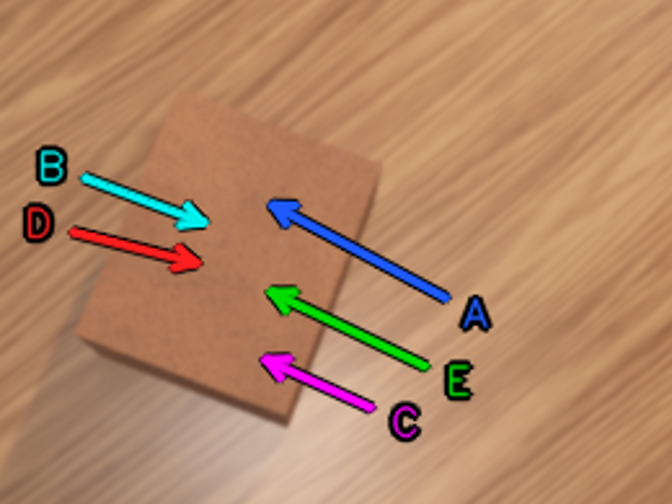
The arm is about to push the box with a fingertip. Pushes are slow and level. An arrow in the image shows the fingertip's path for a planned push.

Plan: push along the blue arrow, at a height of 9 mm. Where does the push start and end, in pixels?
From [445, 297] to [272, 205]

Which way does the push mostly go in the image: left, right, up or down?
left

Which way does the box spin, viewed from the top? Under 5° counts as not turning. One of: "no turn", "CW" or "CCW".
CCW
